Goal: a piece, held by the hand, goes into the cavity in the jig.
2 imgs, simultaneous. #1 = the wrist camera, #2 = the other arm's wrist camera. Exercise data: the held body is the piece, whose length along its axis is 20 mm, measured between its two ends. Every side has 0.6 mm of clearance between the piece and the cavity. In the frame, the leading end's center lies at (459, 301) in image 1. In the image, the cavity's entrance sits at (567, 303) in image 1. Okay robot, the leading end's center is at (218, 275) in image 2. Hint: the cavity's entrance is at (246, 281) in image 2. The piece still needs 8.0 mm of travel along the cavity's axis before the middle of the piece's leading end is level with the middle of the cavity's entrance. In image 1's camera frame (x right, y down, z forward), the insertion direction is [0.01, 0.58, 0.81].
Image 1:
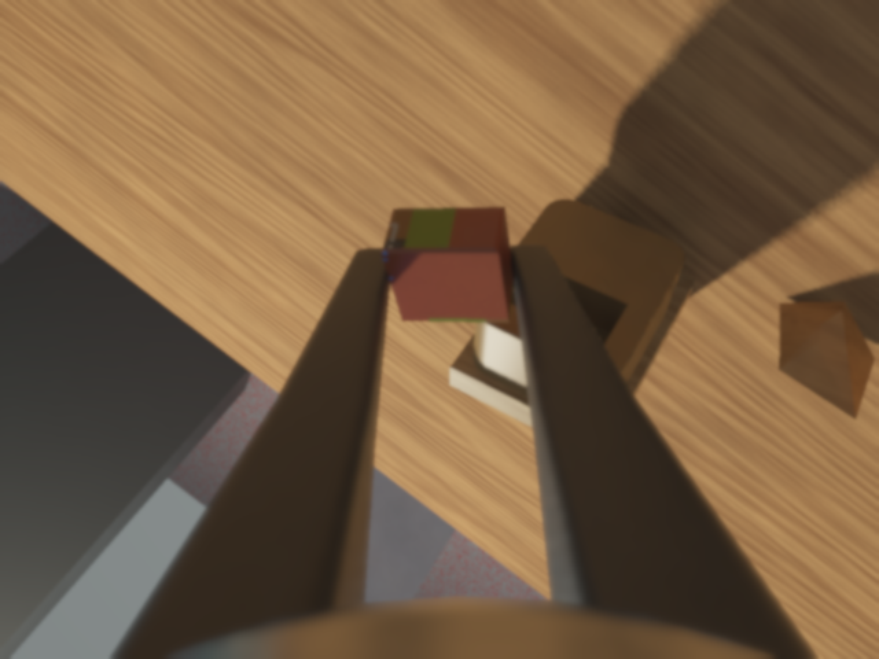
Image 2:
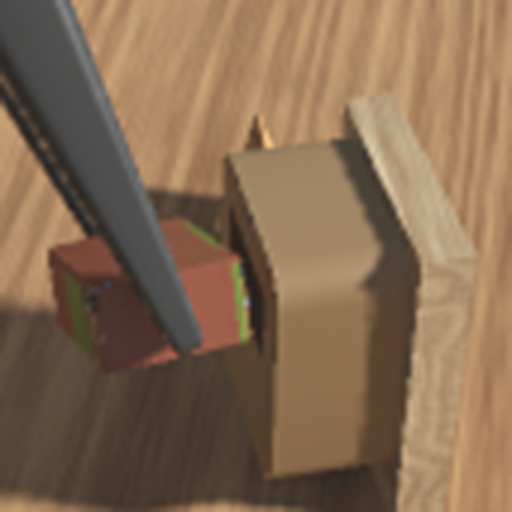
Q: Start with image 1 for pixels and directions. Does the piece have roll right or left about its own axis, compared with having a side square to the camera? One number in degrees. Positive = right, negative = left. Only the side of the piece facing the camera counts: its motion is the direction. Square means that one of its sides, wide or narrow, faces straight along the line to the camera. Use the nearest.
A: -17
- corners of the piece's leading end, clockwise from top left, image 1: (415, 281), (511, 282), (506, 322), (406, 320)
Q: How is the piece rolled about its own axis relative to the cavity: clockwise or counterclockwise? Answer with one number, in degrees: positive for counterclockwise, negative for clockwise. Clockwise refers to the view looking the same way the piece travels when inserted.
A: +23
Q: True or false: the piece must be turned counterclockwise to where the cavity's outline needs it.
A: False
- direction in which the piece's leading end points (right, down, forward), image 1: [0.16, 0.62, 0.77]
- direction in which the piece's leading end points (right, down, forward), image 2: [0.95, -0.22, 0.23]
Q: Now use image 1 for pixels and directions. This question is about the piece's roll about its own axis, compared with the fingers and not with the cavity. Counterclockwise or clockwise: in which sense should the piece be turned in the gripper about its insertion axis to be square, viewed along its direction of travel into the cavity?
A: Counterclockwise
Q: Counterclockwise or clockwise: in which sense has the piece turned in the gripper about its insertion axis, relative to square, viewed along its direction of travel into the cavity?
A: Clockwise
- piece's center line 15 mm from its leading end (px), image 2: (111, 300)
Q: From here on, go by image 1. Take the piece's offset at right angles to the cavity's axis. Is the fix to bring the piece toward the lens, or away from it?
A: Away from the lens, 8.9 mm.
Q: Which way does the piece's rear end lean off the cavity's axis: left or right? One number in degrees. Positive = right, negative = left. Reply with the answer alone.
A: -9
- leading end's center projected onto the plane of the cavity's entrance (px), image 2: (277, 267)
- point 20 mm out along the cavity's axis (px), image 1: (580, 238)
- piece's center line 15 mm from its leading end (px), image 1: (447, 248)
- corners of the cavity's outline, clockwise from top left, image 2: (229, 201), (265, 298), (263, 363), (228, 265)
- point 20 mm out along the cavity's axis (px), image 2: (111, 300)
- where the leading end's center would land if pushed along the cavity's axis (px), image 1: (458, 325)
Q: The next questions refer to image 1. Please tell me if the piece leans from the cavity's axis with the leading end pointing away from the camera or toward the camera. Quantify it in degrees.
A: 2° toward
